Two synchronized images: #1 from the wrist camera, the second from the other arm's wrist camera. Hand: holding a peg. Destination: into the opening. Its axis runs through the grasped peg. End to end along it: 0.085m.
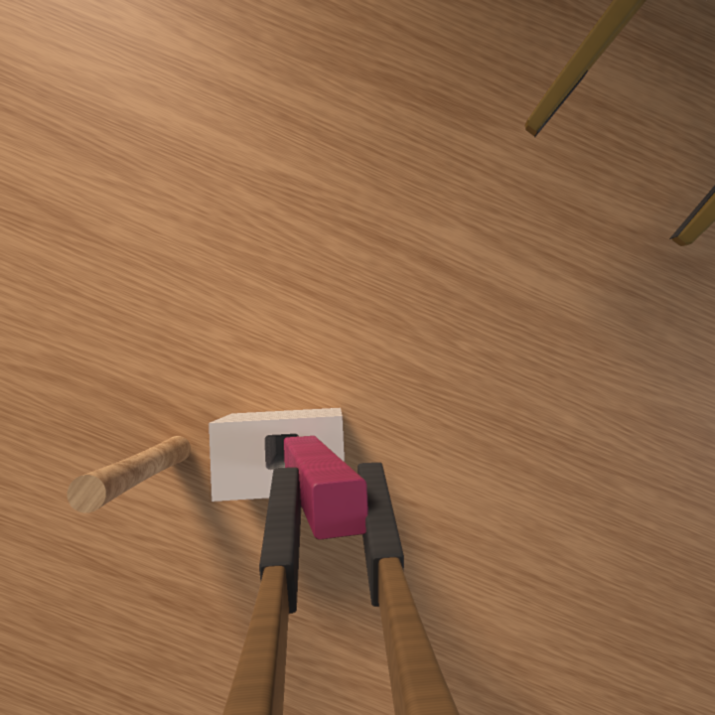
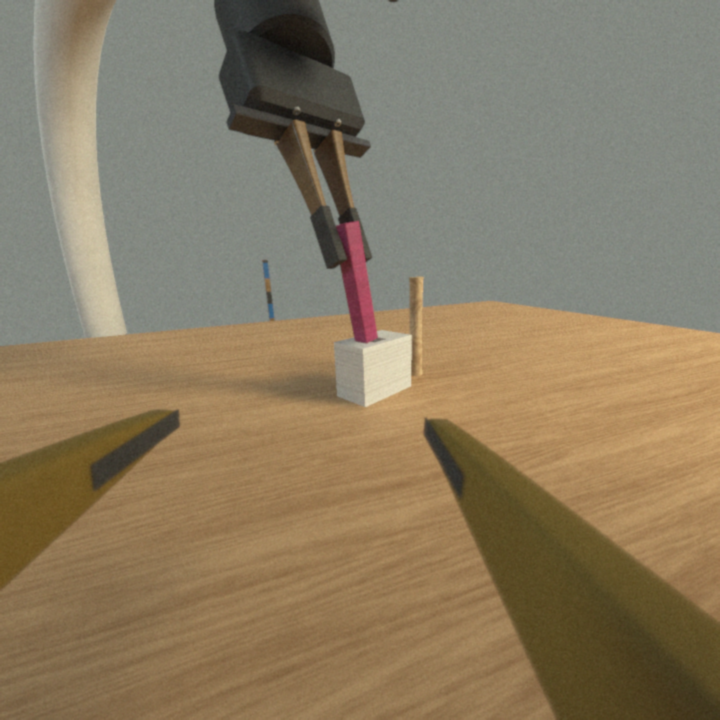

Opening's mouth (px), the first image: (282, 451)
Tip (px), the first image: (301, 452)
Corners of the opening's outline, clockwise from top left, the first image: (264, 435), (299, 433), (300, 468), (265, 470)
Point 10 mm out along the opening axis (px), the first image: (279, 455)
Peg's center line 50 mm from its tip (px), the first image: (319, 478)
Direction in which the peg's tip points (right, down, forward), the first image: [-0.23, 0.03, 0.97]
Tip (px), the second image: (366, 339)
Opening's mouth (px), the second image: (374, 339)
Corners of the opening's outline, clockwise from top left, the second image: (360, 339), (373, 336), (387, 339), (374, 342)
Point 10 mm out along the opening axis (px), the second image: (373, 327)
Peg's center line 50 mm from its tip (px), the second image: (354, 275)
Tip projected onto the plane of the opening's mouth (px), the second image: (366, 341)
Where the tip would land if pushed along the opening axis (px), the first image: (301, 452)

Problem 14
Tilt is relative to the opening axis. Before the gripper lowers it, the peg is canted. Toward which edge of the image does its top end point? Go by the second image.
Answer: Left

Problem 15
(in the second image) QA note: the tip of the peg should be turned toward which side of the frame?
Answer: Left

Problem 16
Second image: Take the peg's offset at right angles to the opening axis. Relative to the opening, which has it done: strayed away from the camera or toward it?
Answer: toward

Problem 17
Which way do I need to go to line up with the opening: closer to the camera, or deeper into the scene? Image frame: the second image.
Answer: Deeper into the scene.

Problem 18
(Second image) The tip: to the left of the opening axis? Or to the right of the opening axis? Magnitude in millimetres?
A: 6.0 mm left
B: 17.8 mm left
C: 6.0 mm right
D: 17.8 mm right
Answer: A

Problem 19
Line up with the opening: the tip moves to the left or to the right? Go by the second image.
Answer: Right

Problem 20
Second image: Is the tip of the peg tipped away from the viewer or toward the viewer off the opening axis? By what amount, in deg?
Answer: Away, 7°

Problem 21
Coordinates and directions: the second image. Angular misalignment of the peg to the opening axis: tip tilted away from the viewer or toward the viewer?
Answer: Away

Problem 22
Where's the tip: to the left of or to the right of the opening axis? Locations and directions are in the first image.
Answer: Right

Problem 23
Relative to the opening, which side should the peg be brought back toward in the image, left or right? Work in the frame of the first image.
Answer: Left
